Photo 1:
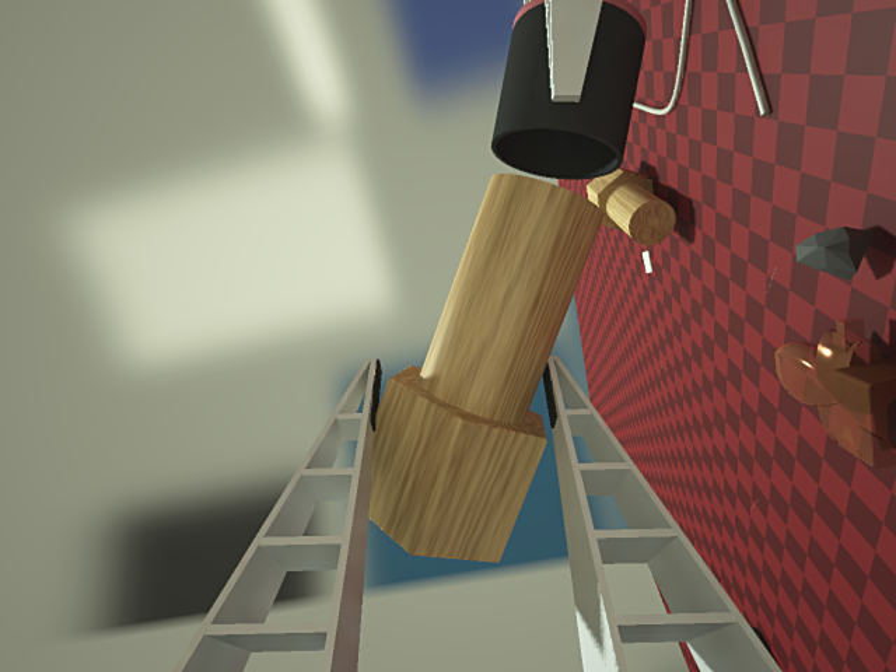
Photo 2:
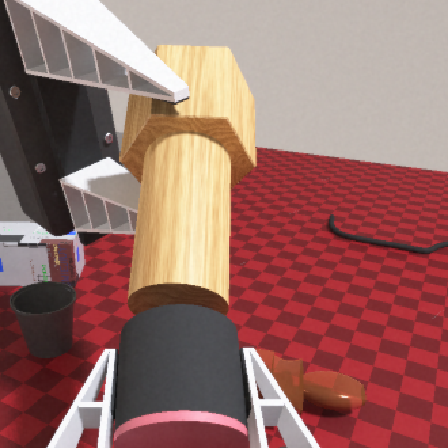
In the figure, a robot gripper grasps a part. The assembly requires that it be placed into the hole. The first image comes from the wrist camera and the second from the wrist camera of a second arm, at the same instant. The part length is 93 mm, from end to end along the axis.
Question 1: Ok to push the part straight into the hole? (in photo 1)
No. Swing the part's back end 10° right and 4° towards the camera, pivoting on its tip. Then guide it straight in.
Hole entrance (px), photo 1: (555, 156)
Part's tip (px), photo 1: (546, 197)
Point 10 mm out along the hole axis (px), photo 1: (548, 193)
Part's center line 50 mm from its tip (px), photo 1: (481, 371)
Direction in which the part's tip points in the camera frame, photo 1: [0.34, -0.93, -0.11]
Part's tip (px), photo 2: (177, 307)
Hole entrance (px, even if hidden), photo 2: (178, 338)
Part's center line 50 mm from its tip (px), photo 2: (186, 181)
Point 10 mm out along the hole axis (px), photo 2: (178, 311)
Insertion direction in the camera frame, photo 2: [0.01, 0.82, -0.58]
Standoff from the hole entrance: 11.3 mm
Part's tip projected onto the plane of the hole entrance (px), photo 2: (178, 338)
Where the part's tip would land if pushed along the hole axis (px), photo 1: (554, 156)
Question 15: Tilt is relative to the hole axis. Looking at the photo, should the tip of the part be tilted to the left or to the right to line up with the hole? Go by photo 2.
To the right.
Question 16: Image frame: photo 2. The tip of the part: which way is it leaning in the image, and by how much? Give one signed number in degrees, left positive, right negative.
5°
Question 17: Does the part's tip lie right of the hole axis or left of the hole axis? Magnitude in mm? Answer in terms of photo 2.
Left, 0.1 mm
